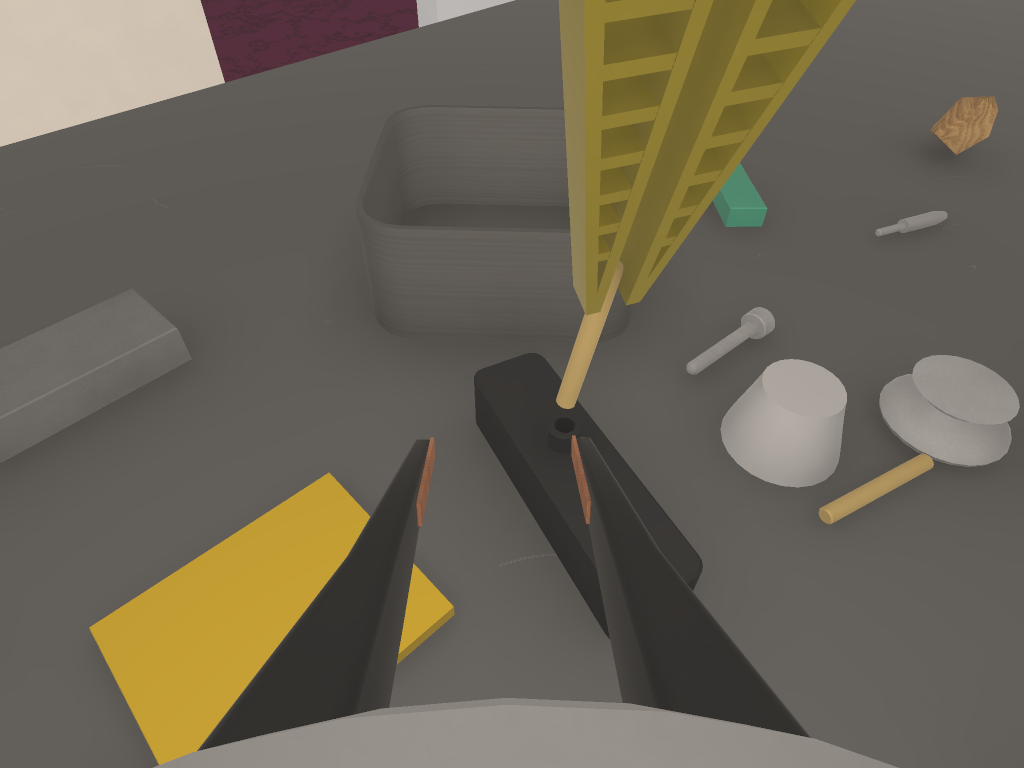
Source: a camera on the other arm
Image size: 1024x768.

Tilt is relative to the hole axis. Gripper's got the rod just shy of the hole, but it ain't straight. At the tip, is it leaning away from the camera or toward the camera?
Toward
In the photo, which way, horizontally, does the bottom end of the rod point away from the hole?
Left
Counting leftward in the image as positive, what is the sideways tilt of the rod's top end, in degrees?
-10°
